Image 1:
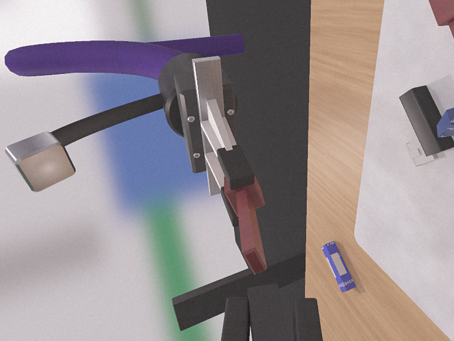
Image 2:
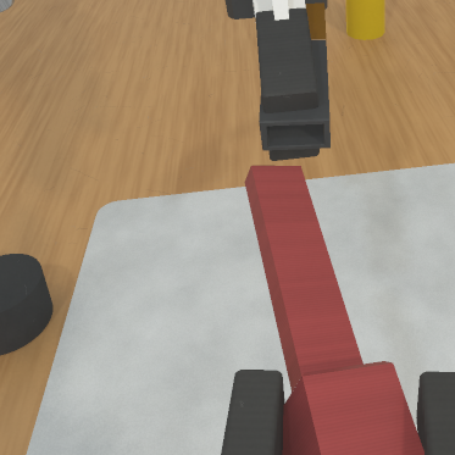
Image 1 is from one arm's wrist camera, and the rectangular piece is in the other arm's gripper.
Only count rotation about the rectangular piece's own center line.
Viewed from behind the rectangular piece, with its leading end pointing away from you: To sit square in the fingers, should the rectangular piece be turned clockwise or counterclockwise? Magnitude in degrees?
Counterclockwise, 22°

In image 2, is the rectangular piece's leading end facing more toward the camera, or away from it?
Away

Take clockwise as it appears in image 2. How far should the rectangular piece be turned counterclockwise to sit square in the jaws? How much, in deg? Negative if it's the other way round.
+22

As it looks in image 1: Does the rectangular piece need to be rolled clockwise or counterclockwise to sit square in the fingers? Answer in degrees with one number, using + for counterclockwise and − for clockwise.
-22
